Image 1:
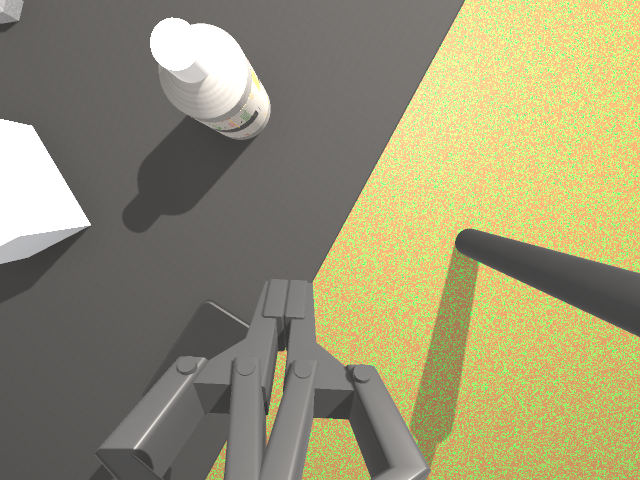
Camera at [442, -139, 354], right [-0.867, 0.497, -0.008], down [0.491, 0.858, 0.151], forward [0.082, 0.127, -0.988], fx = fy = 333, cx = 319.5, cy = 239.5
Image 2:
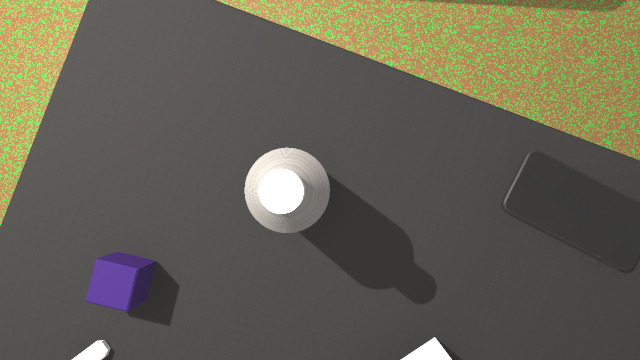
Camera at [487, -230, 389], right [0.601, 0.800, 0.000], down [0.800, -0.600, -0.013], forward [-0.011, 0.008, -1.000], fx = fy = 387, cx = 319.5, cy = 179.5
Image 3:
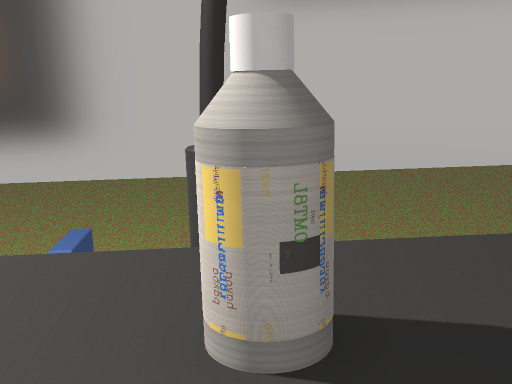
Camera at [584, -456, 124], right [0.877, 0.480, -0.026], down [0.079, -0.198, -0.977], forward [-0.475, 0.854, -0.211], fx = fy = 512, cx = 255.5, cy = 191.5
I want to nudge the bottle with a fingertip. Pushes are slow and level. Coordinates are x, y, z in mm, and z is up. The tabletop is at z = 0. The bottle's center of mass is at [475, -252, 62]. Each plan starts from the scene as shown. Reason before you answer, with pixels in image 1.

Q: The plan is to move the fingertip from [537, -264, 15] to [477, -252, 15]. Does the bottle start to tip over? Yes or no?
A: Center of mass: [221, 90]
Path: [175, 126] to [233, 104]
The push is 15 mm up, and the edge of the base is 31 mm past the center of mass.
Tipping takes table friction over about 2.1, and most tables have less.
Answer: No

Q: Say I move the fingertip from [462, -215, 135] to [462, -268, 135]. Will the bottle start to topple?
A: Center of mass: [221, 90]
Path: [234, 98] to [189, 19]
The push is 135 mm up, and the edge of the base is 31 mm past the center of mass.
Tipping takes table friction over about 0.2, and most tables have more.
Answer: Yes
